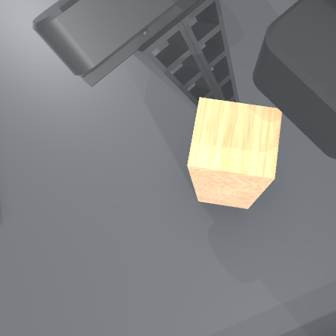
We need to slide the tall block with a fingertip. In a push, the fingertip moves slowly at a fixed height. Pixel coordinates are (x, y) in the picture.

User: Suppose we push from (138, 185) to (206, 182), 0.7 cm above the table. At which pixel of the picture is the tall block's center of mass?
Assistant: (229, 166)

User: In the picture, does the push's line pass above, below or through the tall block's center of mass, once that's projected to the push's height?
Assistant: Through it

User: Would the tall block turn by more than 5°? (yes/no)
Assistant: no
